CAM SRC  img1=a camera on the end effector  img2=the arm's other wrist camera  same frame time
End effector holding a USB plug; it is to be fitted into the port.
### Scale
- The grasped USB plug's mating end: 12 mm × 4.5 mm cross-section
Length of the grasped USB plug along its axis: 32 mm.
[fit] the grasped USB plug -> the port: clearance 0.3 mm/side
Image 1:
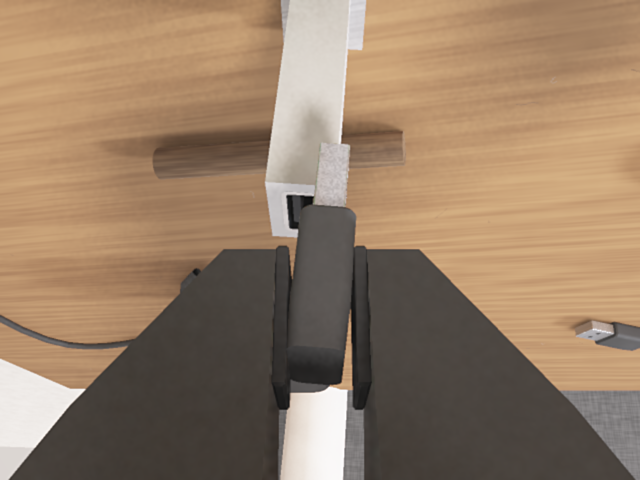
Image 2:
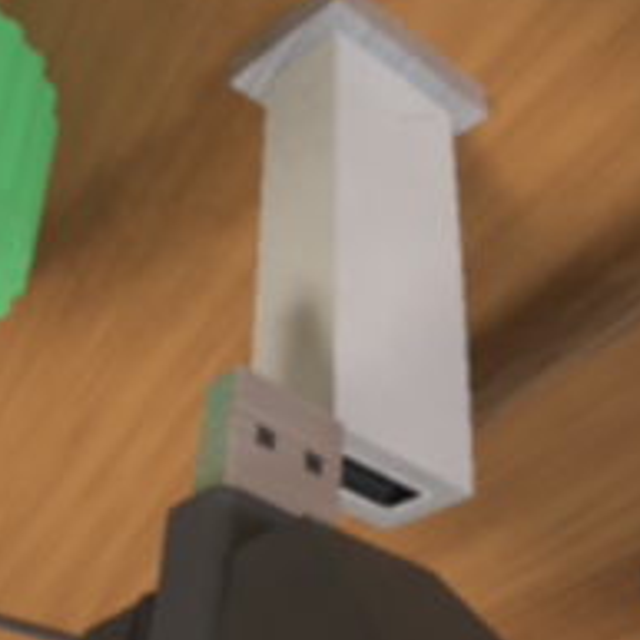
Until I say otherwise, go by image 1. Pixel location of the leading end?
[334, 166]
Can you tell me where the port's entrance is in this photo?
[301, 213]
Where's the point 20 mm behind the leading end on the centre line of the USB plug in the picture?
[323, 281]
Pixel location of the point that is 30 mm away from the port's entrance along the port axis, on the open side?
[284, 378]
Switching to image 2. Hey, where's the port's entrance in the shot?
[362, 481]
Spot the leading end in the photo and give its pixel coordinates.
[277, 401]
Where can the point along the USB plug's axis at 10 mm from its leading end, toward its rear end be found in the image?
[266, 506]
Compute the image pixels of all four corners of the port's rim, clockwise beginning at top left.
[296, 467], [334, 449], [425, 494], [387, 510]
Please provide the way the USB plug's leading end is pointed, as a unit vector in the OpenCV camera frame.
[0.09, -0.90, 0.43]
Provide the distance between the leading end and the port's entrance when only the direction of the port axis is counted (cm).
0.05
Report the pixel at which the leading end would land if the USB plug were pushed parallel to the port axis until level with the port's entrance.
[277, 396]
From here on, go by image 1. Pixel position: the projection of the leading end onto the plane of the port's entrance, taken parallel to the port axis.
[334, 164]
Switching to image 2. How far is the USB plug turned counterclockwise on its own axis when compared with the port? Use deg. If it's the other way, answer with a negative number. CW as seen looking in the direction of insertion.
0.0
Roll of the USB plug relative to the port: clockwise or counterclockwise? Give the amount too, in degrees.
0.0°
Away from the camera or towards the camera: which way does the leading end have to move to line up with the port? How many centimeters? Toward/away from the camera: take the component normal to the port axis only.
1.51 cm away
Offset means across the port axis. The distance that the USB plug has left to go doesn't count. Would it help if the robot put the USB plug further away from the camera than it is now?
Yes
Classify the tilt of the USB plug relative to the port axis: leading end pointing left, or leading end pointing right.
right
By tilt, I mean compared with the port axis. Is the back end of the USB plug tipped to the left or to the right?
left
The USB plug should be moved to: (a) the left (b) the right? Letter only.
b
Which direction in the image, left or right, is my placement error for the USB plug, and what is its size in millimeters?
Left, 7.8 mm
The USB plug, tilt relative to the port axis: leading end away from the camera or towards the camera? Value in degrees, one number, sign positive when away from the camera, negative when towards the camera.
1.7
